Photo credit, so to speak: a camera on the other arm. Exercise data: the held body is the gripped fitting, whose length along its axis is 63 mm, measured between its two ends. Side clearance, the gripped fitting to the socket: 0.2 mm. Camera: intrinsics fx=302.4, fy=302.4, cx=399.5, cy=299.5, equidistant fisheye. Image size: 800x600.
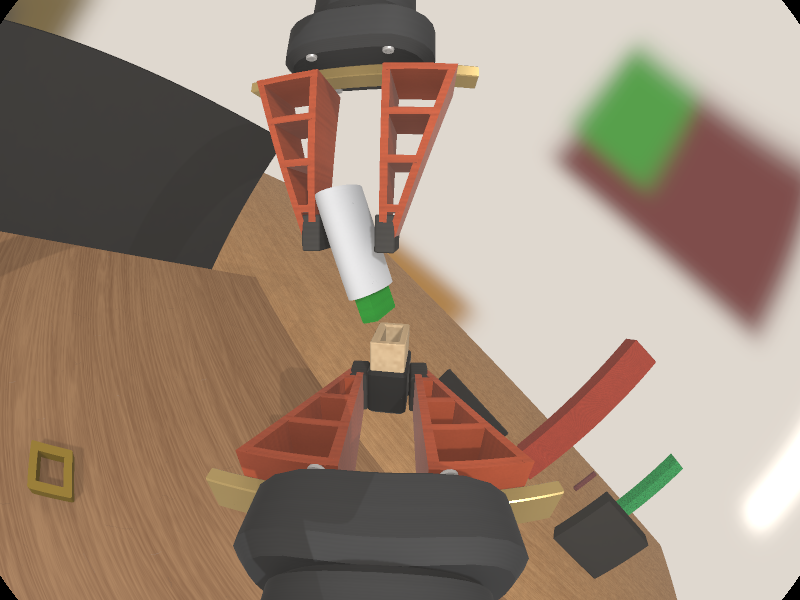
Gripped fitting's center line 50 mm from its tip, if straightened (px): [382, 210]
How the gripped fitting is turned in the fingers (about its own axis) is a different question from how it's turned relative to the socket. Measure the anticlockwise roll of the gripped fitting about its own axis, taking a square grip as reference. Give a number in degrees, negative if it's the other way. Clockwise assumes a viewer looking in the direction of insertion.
-17.8
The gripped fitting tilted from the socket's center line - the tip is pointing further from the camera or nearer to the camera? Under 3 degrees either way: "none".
Nearer
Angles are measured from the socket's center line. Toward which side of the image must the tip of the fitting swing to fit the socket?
Left
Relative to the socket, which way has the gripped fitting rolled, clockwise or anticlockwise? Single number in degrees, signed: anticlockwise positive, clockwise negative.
-17.6
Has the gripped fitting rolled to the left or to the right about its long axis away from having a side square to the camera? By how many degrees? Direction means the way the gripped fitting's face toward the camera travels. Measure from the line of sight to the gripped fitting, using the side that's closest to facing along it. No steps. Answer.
Left, 32.0 degrees
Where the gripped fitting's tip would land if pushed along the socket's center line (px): [379, 331]
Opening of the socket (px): [391, 332]
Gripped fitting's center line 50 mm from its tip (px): [347, 216]
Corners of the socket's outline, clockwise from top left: [386, 324], [401, 325], [397, 341], [379, 339]
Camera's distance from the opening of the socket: 14.9 cm
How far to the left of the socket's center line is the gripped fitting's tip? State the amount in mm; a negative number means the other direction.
5.7
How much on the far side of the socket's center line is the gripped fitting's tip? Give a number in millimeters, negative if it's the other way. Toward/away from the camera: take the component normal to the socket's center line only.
1.0
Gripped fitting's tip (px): [380, 315]
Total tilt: 19.8 degrees
